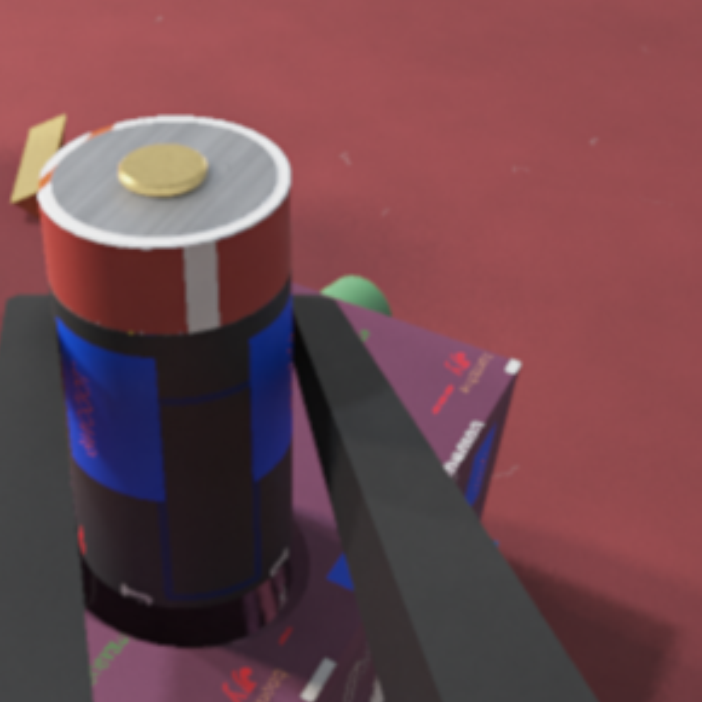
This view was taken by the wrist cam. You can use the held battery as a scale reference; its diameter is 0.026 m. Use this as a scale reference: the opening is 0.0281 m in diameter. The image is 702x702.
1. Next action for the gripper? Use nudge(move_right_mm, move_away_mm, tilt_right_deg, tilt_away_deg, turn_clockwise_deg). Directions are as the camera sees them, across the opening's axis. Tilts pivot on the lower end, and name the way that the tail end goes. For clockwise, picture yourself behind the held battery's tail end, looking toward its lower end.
nudge(-0.7, -0.6, 7, 2, 0)
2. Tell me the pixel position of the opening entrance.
[177, 548]
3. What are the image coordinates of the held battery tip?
[185, 529]
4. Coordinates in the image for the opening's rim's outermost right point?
[293, 563]
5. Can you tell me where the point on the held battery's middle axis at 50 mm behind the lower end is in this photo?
[162, 174]
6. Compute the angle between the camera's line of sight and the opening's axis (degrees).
46.2°
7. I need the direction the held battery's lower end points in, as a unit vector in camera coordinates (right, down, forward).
[0.10, 0.84, 0.53]
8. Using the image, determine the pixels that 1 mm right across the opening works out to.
8.3
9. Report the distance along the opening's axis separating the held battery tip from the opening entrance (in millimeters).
2.7 mm
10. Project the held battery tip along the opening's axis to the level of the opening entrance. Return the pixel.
[183, 545]
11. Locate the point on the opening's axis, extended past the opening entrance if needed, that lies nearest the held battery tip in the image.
[179, 532]
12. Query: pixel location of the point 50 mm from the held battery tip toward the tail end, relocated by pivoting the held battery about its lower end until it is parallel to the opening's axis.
[224, 171]
